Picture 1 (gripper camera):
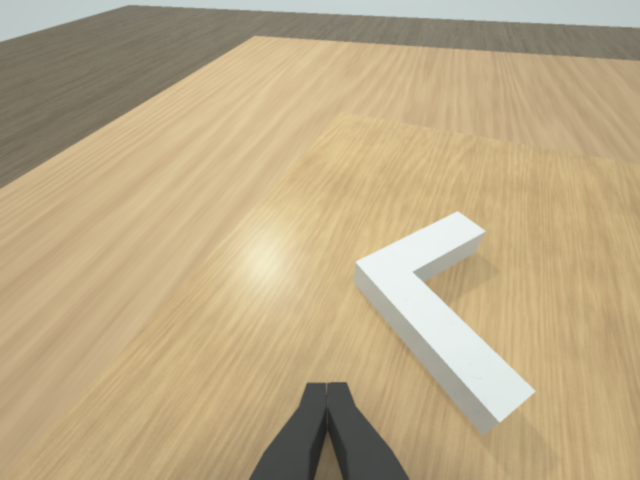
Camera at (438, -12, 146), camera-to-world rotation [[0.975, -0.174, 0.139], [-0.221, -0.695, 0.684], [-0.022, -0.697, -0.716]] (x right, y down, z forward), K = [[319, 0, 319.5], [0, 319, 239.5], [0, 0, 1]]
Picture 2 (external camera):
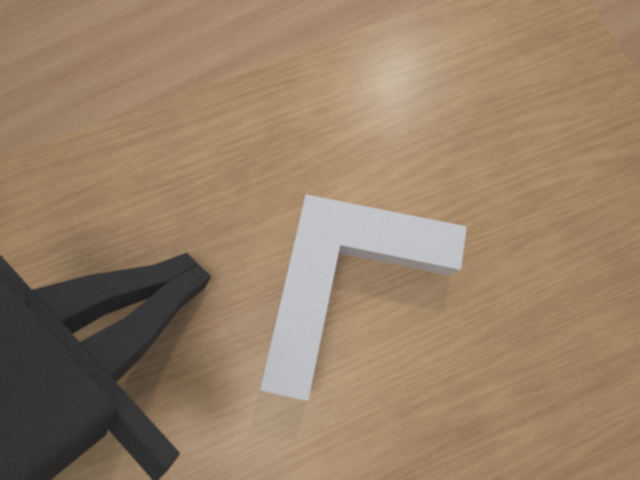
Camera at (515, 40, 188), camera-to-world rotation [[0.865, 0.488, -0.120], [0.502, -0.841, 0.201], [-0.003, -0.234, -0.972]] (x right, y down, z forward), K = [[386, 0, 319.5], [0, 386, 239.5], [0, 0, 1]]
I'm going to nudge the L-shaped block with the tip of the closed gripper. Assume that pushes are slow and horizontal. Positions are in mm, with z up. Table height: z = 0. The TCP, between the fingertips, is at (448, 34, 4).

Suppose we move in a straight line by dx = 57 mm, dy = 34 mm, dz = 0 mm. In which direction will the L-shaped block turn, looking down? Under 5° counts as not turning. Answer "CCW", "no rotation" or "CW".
no rotation

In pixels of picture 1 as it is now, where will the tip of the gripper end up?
(419, 300)

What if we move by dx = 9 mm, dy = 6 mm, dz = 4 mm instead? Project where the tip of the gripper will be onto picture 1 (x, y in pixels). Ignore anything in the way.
(343, 372)

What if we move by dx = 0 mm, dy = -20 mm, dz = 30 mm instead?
(341, 427)
